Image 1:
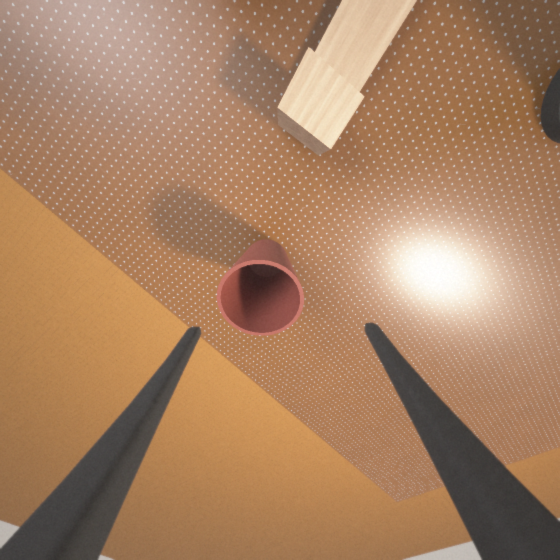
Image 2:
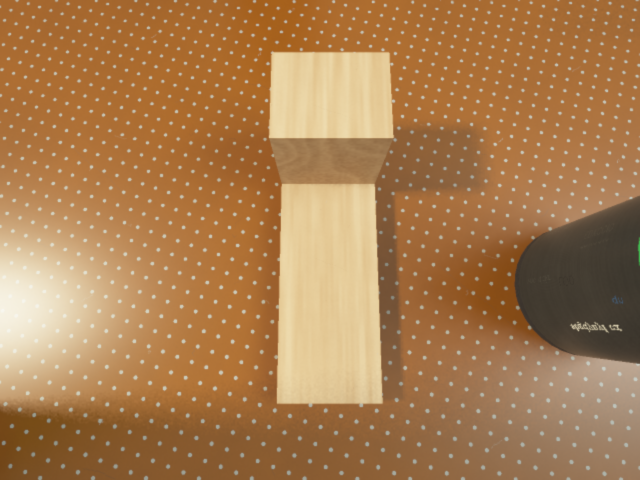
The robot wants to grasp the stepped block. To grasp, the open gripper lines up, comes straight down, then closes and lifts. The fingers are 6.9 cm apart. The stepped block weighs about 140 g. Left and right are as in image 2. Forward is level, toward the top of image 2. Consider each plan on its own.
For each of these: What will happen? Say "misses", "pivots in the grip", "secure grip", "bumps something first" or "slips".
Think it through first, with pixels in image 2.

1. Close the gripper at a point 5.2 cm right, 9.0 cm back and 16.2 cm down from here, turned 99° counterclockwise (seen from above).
Open fingertips: (319, 41) and (415, 129)
Their height above the table: 4.7 cm
Way in: clear.
The fingers overlap it by 2.1 cm from their tips.
They meet a corner or a slope.
That's too steep for friction to hold.
Answer: slips

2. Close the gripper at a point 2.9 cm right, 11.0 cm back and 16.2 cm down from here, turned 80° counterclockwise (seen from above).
Open fingertips: (292, 63) and (348, 179)
Their height above the table: 4.7 cm
Way in: clear.
The fingers overlap it by 2.1 cm from their tips.
Width at the pads: 4.7 cm
Once gripped, the pads press on it about 25° from head-on.
Weight: about 140 g
Center of mass: (328, 190), 3.1 cm horizontally from the middle of where it's gripped
The pads can hold that.
Answer: secure grip
